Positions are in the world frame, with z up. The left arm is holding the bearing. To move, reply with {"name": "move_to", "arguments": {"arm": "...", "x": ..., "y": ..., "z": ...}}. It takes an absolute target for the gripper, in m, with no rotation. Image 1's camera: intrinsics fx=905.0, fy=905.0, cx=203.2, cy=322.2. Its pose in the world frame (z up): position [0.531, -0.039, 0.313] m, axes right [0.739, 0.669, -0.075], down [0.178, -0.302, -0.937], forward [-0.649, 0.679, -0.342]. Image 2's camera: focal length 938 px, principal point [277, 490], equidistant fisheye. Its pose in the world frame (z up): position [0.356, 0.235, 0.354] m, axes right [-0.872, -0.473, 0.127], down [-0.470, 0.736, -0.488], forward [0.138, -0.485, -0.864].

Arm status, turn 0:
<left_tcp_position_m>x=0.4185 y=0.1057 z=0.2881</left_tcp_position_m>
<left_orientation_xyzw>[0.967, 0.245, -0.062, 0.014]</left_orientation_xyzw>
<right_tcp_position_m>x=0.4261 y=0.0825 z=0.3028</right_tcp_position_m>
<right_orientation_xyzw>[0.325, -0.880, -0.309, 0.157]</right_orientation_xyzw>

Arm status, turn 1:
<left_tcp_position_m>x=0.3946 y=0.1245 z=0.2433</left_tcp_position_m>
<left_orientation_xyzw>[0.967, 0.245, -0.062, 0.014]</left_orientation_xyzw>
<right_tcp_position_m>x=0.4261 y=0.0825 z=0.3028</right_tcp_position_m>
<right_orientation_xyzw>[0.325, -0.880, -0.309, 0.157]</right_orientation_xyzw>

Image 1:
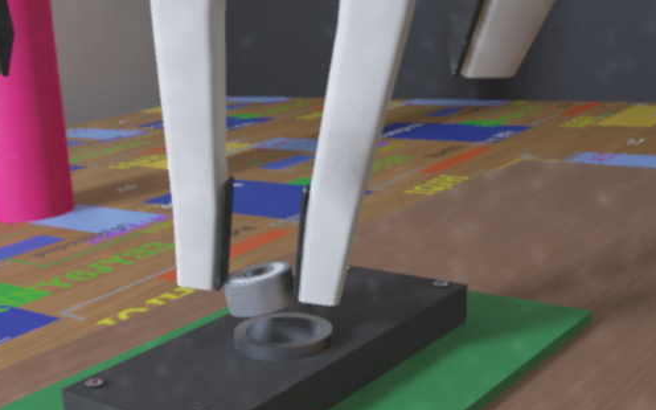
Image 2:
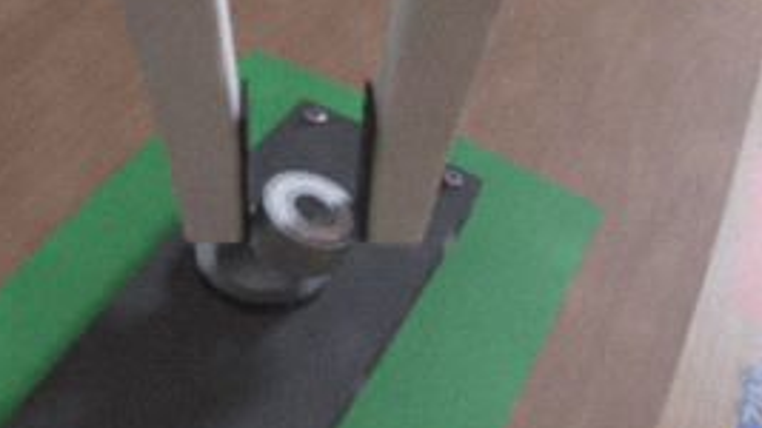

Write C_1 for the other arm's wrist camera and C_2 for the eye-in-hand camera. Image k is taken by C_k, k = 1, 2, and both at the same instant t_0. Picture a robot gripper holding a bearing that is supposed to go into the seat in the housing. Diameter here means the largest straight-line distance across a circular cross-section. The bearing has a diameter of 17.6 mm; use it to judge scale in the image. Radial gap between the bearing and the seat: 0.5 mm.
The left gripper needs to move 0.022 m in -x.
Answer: {"name": "move_to", "arguments": {"arm": "left", "x": 0.3726, "y": 0.1245, "z": 0.2433}}
